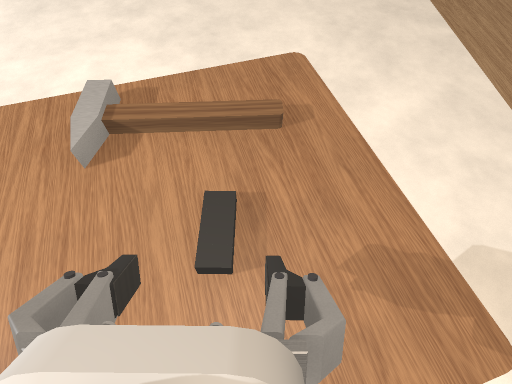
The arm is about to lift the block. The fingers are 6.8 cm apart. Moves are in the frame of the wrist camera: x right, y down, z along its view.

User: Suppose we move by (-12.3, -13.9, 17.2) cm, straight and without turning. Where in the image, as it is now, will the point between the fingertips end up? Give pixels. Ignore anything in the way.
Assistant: (121, 106)

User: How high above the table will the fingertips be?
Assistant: 1.2 cm

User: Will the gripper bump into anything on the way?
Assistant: Yes.
